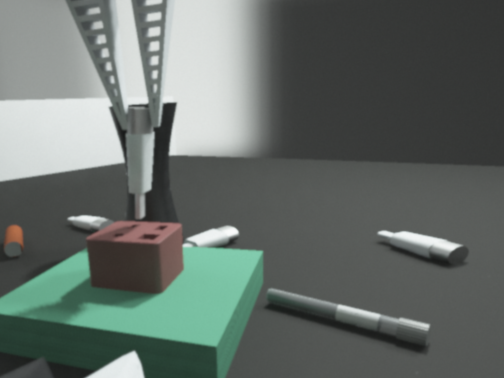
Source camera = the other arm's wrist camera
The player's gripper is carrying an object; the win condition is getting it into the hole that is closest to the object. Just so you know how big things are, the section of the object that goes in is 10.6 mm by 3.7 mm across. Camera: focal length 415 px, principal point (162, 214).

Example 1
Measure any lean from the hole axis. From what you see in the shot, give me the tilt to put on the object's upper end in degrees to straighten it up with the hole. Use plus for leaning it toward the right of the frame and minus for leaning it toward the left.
-5°
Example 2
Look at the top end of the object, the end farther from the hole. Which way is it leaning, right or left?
Right
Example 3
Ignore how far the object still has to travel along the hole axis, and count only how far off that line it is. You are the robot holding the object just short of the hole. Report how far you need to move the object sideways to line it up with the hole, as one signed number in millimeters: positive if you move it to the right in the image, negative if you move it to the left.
-5.8 mm
